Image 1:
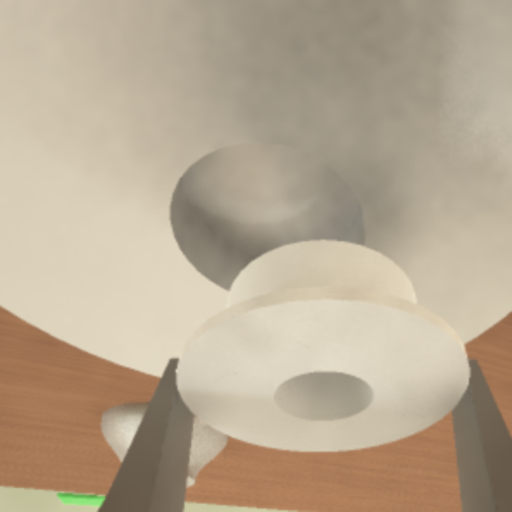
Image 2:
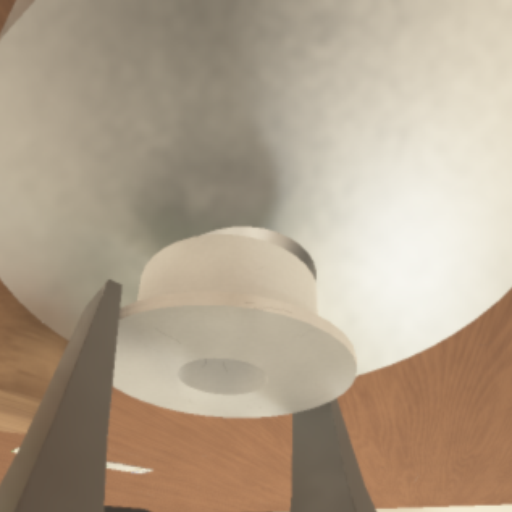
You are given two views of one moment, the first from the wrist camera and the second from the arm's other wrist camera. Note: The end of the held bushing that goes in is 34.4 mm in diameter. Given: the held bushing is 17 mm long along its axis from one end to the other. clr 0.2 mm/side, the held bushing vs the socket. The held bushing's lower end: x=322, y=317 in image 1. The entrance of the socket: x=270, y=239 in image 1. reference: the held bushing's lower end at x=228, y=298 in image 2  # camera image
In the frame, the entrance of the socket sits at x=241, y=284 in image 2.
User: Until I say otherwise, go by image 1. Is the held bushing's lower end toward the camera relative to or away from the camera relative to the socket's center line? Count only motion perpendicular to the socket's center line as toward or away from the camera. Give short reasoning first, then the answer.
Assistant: Image 1: leading end at x=322, y=317, socket at x=270, y=239
Image 2: leading end at x=228, y=298, socket at x=241, y=284
Let g be the gap along the axis, d the offset away from image 1's camera, and s the offset to the right in image 1
s ≈ 9.9 mm
In image 1 it looks 12.2 mm out along the axis: 0.68 g + 0.73 d - 0.07 s = 12.2
In image 2 it looks 2.8 mm out along the axis: 0.78 g - 0.44 d - 0.45 s = 2.8
Solving: g = 12.6 mm, d = 5.9 mm
Answer: away
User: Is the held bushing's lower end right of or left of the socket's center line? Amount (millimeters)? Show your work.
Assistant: Leading end at x=322, y=317, socket at x=270, y=239
Gap along the axis ≈ 12.6 mm
Pushed straight in, it lands at x=321, y=266
Its miss has a component of 52.0 px right
Scale that way ≈ 5.25 px/mm
Offset = 52.0 / 5.25 = 9.9 mm
Answer: right, 9.9 mm
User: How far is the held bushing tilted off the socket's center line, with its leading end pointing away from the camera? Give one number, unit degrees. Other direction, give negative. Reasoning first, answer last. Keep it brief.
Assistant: If it were straight, the held bushing would be seen about 52° from end-on
It's seen about 49° from end-on
Its tail end leans 52 - 49 = 3° toward the camera, so its leading end points away from the camera
Answer: 3
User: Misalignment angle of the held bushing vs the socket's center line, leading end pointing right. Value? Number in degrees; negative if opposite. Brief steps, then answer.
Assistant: Leading end at x=322, y=317
10 mm back along its center line: x=323, y=362
If it were straight, that would be at x=322, y=363
The difference has a component of 0.6 px right
At about 5.7 px/mm, that's 0.6 / 5.7 = 0.1 mm
Its tail end leans asin(0.1 / 10) = 1° that way, so its leading end points left
Answer: -1
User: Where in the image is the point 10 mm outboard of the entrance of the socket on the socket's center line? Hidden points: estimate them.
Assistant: x=267, y=281
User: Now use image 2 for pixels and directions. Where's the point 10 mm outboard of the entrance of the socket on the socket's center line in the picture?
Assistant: x=241, y=319
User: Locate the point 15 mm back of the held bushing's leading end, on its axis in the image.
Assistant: x=223, y=366
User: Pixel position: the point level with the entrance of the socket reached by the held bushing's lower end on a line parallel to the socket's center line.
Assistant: x=229, y=249
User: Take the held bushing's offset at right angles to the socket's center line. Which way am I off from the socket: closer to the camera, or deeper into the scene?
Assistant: Closer to the camera.
